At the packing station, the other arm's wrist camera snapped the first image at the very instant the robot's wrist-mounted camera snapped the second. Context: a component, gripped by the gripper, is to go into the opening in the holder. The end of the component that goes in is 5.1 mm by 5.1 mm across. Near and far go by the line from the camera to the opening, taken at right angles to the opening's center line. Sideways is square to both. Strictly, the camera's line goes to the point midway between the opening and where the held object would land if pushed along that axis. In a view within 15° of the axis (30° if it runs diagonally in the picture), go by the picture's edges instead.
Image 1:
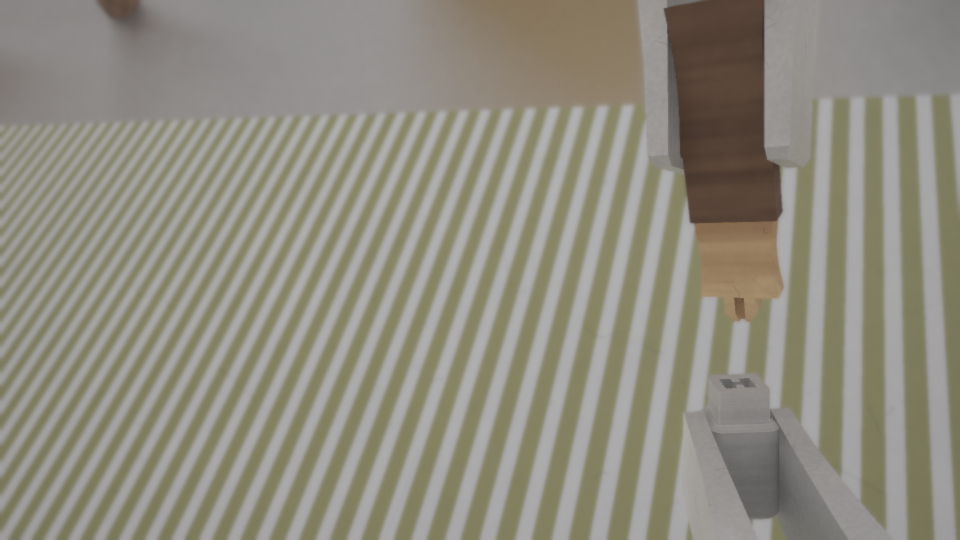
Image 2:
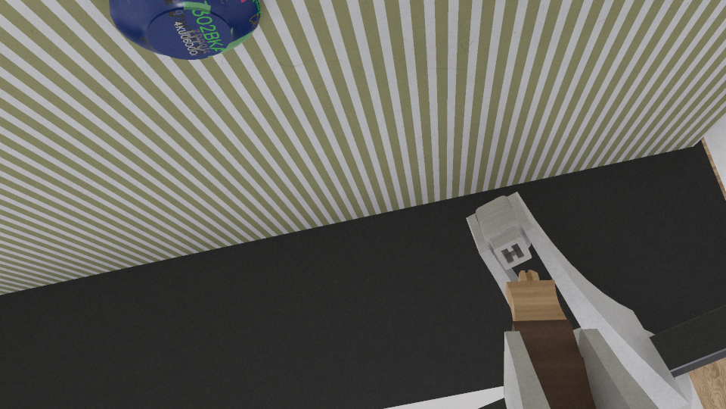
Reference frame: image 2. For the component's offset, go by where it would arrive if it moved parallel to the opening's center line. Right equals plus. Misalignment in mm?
1.2 mm

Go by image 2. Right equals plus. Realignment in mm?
-1.2 mm

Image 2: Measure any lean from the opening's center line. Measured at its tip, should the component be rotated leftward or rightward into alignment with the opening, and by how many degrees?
Leftward, 6°

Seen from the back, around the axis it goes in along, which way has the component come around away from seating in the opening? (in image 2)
Clockwise

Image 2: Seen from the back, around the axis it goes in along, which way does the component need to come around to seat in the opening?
Counterclockwise

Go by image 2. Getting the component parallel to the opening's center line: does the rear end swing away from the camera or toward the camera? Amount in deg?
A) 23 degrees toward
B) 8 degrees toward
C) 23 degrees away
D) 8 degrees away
B

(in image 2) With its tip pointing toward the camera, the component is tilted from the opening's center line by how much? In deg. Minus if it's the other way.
+8

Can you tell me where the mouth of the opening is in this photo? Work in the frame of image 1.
x=737, y=382

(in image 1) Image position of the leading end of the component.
x=744, y=318

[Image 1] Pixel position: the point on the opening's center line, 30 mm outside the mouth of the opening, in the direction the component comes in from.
x=737, y=215

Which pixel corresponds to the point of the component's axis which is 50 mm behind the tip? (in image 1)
x=718, y=25

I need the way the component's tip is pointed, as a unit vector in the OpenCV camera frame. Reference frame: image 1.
[0.19, 0.93, 0.31]

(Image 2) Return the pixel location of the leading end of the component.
x=525, y=273

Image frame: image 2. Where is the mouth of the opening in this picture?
x=512, y=253

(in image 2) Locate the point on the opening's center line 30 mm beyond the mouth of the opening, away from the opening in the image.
x=540, y=320

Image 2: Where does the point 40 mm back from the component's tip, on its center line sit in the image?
x=560, y=401

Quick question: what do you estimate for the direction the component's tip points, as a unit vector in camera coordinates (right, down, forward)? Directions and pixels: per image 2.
[0.02, -0.64, 0.77]

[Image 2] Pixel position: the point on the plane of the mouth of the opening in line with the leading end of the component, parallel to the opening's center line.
x=516, y=250

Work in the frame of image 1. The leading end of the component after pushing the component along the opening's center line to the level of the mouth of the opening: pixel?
x=744, y=380

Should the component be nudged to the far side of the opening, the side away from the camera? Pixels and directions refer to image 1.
No

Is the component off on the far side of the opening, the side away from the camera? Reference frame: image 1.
Yes
